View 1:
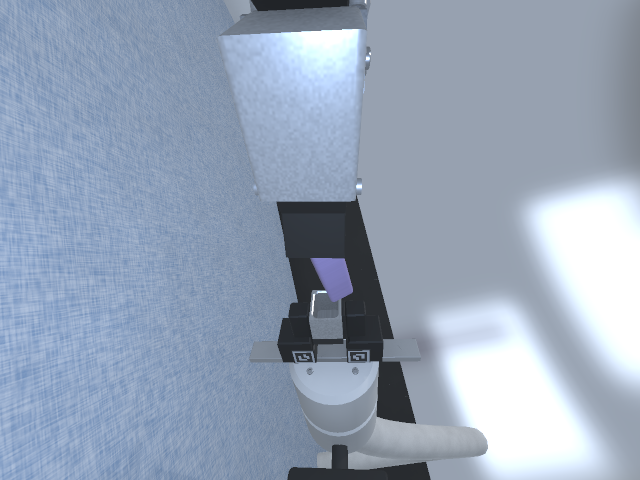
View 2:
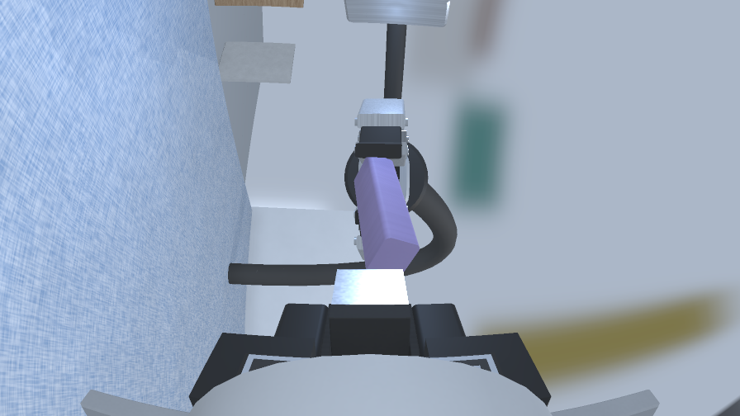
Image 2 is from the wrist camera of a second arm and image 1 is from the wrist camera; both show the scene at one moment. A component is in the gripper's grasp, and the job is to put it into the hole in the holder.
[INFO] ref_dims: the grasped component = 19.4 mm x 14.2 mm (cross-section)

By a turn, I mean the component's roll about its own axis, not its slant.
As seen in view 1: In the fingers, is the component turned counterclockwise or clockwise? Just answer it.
Counterclockwise
